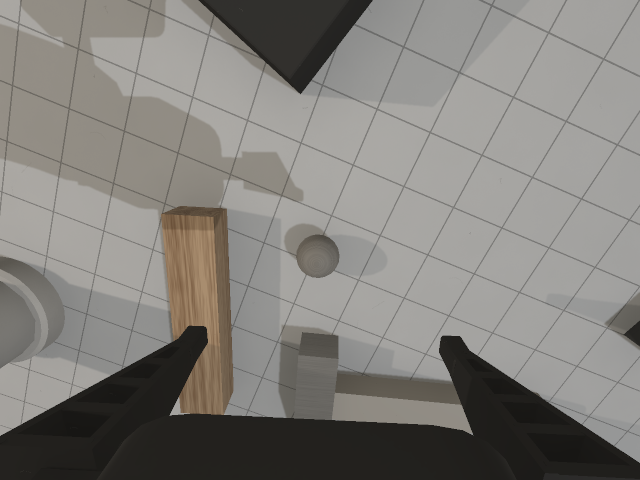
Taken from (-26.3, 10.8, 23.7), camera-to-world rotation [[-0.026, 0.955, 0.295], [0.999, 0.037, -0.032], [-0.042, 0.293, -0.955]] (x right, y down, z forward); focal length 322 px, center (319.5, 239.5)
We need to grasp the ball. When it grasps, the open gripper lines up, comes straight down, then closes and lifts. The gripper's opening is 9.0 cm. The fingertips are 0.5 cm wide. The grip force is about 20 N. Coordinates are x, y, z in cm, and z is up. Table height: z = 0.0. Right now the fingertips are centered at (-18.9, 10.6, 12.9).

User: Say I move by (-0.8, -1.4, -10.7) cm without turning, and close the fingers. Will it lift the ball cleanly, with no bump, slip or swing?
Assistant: No
